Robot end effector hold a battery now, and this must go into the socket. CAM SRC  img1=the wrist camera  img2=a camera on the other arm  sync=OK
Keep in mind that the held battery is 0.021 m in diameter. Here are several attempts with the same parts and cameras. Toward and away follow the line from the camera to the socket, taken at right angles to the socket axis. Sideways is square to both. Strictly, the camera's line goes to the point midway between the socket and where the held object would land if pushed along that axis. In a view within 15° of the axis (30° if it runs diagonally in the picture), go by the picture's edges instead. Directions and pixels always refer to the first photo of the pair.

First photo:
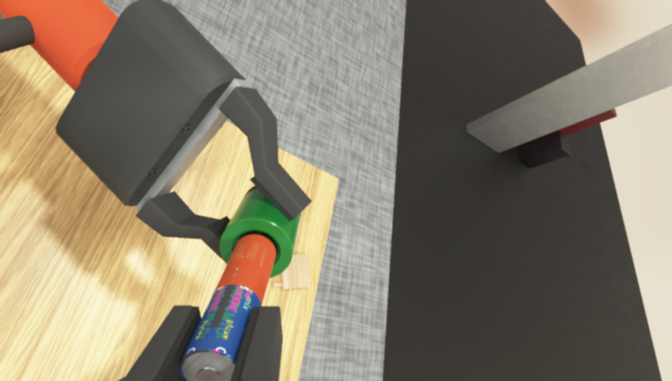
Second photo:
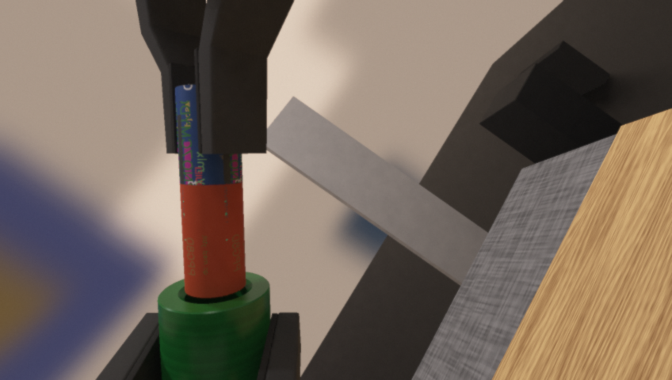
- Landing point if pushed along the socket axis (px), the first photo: (256, 250)

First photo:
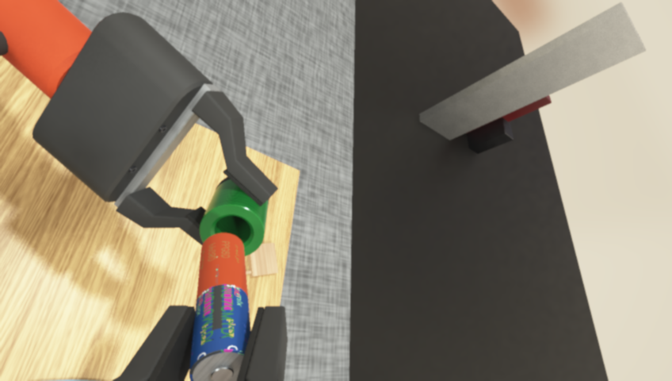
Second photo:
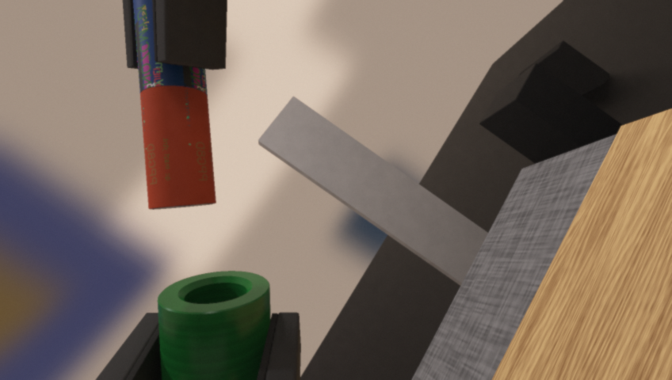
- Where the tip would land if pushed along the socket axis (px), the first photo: (232, 218)

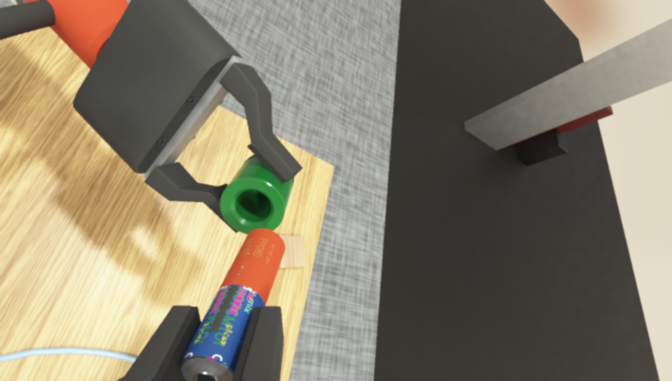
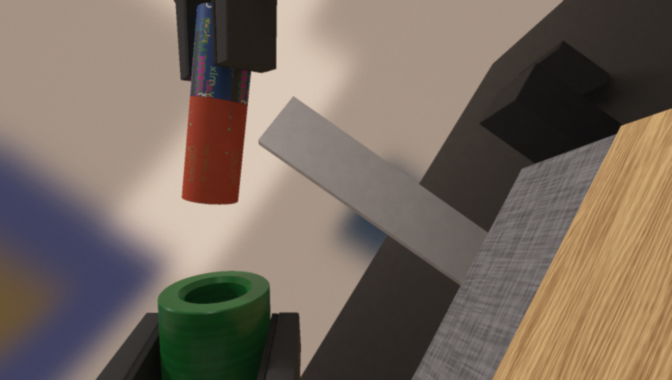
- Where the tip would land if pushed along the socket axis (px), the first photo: (275, 215)

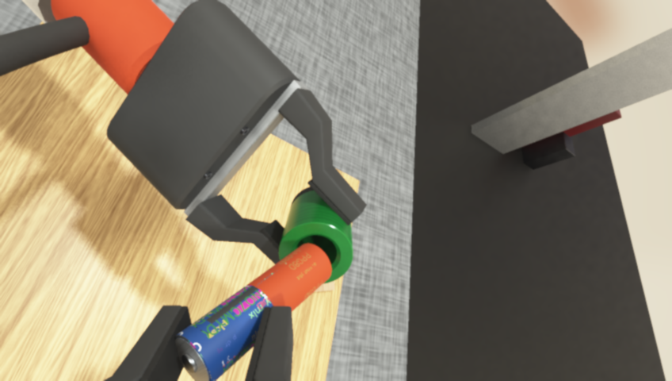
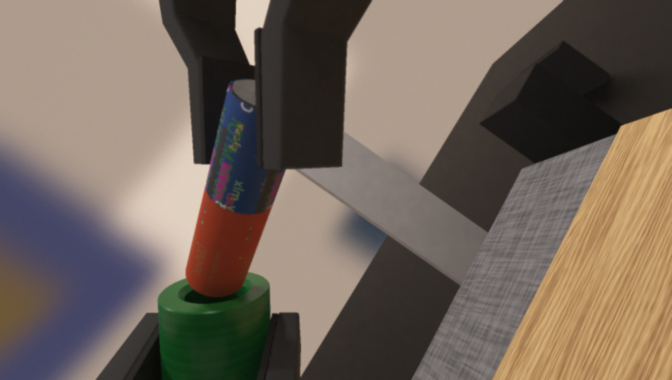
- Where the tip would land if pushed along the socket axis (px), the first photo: (315, 255)

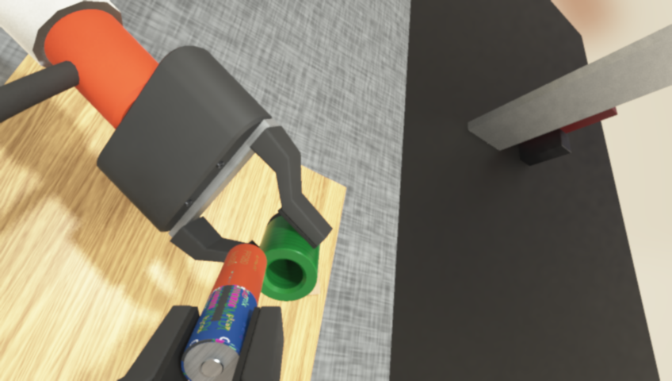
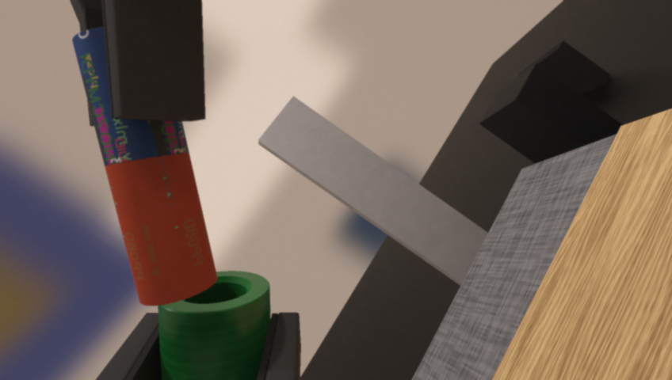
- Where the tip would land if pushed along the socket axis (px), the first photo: (250, 250)
